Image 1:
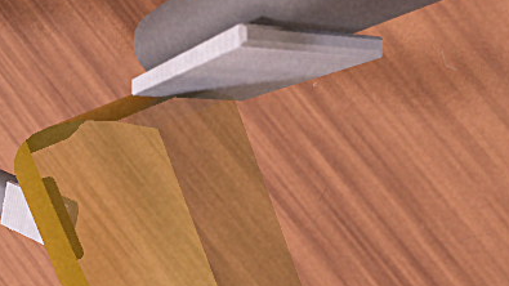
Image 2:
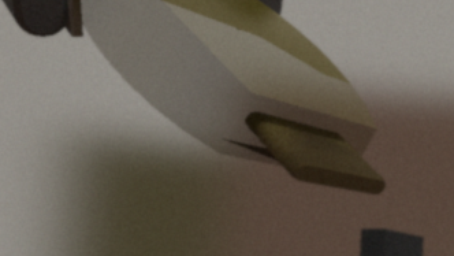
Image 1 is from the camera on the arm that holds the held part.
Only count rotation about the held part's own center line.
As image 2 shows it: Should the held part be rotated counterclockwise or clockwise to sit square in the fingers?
counterclockwise
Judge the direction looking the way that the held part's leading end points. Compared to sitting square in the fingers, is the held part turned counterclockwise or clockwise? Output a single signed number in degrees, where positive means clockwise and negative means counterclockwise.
-22
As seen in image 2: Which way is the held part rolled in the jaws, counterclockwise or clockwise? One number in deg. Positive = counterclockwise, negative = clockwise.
-22
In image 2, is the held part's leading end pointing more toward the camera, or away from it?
toward
